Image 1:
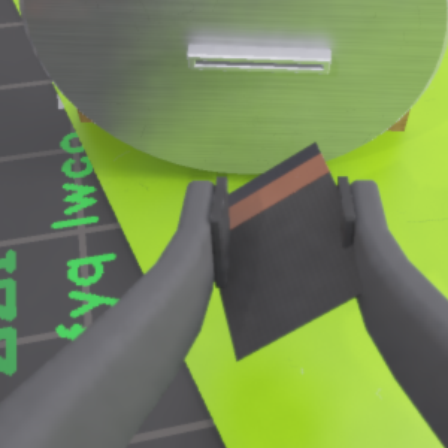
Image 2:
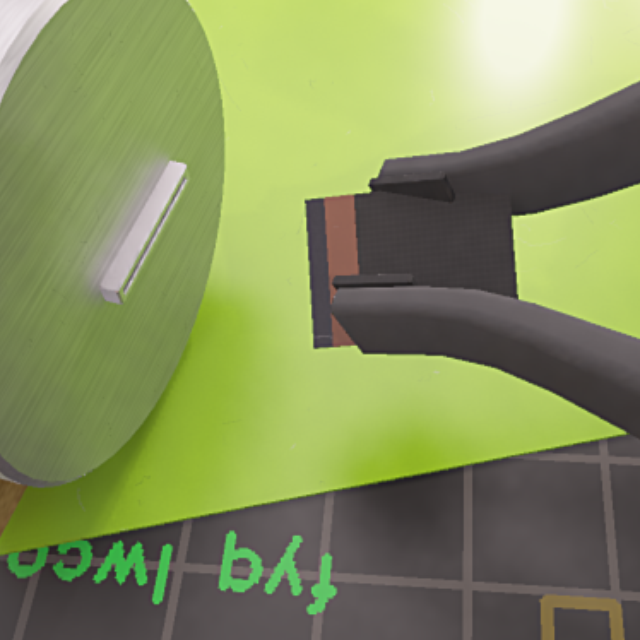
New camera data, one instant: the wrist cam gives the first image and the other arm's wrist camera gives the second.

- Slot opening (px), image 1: (259, 65)
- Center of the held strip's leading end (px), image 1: (256, 177)
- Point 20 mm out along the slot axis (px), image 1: (257, 127)
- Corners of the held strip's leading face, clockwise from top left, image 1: (202, 209), (312, 143), (313, 144), (203, 210)
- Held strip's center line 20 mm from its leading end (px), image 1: (279, 242)
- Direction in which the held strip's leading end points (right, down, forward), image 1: [-0.26, -0.70, 0.67]
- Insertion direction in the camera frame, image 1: [-0.01, -0.84, 0.55]
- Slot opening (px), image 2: (156, 232)
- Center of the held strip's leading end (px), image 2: (309, 273)
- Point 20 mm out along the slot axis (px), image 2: (249, 253)
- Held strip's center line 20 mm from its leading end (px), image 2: (408, 264)
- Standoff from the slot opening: 32 mm
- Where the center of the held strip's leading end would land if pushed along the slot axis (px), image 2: (159, 239)
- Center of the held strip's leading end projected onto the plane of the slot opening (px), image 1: (259, 73)

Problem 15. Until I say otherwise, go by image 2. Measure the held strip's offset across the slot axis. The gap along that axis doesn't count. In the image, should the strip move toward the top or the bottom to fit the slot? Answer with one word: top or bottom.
top

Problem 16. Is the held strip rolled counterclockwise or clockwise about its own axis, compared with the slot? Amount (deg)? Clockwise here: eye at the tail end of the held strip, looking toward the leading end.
29 degrees counterclockwise

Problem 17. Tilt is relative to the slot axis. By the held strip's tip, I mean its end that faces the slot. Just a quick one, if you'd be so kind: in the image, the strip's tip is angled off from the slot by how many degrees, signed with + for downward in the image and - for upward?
+18°

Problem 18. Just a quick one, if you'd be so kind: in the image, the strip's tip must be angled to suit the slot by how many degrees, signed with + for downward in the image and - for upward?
-18°

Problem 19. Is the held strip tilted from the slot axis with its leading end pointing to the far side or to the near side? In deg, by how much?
1 degree to the far side

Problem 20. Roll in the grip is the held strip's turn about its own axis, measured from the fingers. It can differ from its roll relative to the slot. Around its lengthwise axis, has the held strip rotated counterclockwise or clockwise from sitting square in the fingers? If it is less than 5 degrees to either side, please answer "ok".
Counterclockwise
